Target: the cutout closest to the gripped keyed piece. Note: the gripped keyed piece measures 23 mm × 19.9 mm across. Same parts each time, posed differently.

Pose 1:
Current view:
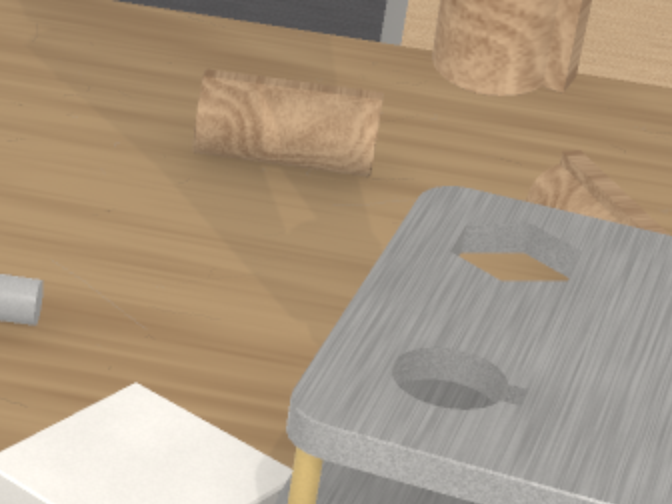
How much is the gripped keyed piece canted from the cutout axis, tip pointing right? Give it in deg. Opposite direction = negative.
1.3

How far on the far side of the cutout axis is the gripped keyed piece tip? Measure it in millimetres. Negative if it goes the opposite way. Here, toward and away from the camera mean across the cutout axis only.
1

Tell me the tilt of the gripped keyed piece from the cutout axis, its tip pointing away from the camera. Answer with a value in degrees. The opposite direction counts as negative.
10.9
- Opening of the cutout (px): [449, 377]
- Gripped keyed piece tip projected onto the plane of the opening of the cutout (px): [431, 372]

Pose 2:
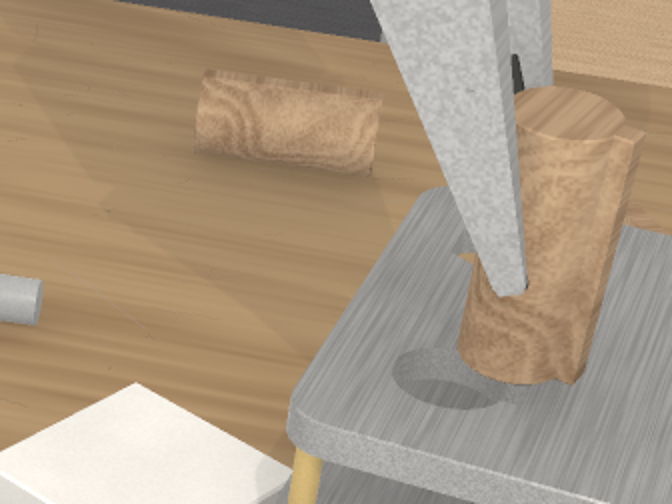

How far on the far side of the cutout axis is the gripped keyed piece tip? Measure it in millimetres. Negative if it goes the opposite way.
11

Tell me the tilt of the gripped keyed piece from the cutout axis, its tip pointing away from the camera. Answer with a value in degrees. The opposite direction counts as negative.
3.3
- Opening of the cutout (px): [449, 377]
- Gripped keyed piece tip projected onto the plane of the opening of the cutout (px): [510, 357]

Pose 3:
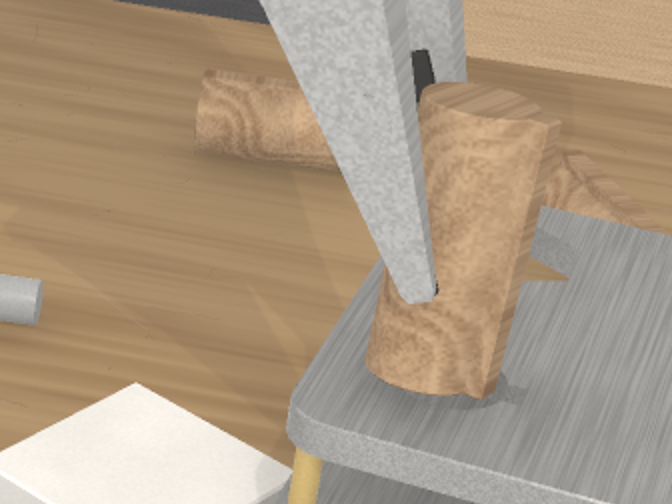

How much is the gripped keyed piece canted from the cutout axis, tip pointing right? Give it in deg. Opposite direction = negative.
-1.6

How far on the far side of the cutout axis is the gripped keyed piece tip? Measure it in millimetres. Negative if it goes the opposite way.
-8

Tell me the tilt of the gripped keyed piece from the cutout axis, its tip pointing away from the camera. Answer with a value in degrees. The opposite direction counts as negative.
-7.5
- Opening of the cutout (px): [449, 377]
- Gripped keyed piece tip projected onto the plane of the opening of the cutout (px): [415, 395]

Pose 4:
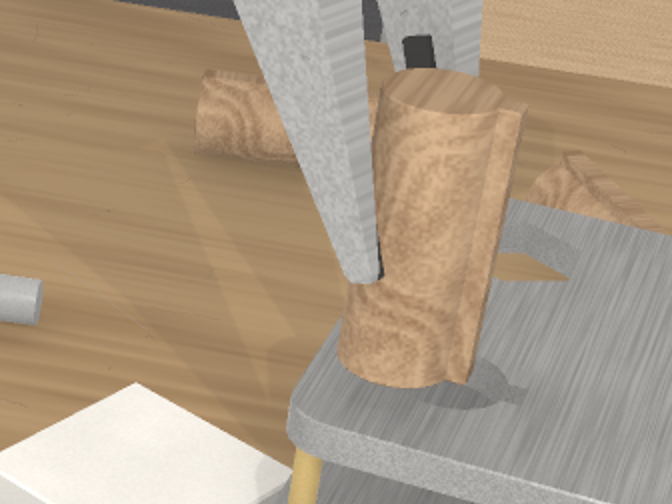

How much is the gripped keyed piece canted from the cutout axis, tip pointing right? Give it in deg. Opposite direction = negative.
0.0

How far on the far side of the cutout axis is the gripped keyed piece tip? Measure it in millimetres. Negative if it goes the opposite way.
-14

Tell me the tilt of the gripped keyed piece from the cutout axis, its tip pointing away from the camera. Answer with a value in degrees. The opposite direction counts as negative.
-2.0
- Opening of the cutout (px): [449, 377]
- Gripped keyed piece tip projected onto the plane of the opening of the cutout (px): [385, 406]

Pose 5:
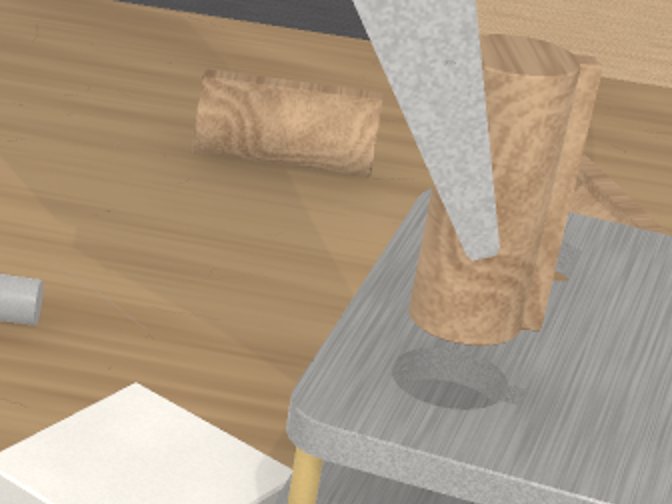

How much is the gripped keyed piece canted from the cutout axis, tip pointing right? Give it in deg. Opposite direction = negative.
-0.2

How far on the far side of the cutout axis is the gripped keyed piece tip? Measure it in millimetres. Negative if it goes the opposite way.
3

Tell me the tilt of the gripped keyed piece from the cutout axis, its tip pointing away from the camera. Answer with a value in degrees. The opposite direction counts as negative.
-2.7
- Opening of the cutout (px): [449, 377]
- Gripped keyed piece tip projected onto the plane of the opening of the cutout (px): [453, 371]

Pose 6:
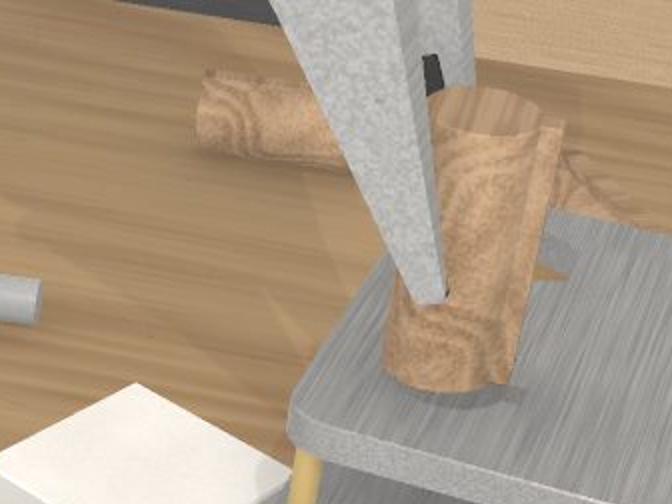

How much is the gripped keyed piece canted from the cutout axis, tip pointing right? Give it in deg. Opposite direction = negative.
0.4

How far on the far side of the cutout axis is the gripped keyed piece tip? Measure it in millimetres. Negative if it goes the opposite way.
-2

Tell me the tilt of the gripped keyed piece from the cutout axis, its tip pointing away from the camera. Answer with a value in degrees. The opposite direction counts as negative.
0.6
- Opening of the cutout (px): [449, 377]
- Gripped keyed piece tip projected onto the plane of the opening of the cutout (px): [433, 380]

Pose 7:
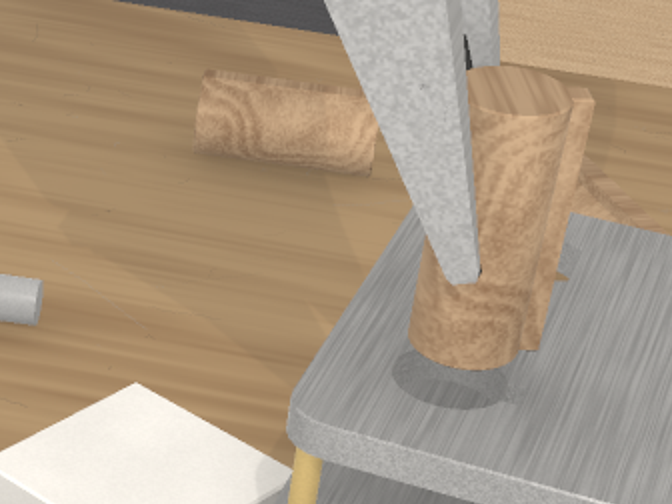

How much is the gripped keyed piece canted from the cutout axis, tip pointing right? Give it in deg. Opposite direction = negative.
0.3

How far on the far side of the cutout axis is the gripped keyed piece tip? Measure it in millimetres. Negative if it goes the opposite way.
5

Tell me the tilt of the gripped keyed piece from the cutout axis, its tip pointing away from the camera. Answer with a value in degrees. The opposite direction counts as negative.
1.4
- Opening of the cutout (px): [449, 377]
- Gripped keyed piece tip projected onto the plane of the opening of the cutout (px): [458, 364]

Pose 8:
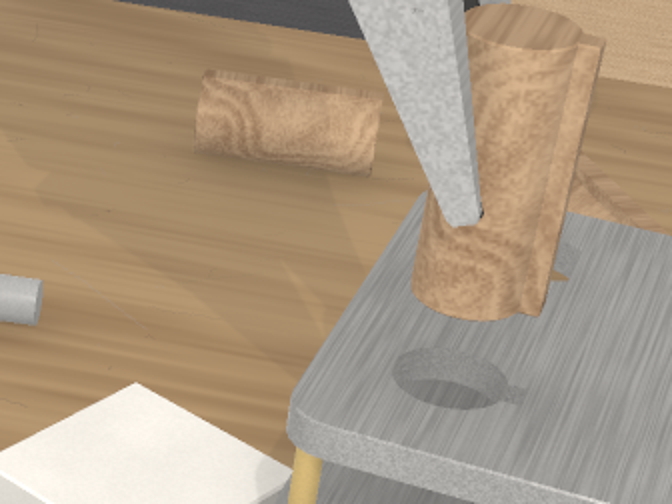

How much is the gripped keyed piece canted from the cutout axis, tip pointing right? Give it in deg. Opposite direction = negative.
0.0

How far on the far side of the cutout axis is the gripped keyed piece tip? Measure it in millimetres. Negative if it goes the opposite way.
0

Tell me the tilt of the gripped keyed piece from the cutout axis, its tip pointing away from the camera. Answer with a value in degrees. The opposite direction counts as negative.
0.0
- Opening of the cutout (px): [449, 377]
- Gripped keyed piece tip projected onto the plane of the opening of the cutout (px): [449, 377]
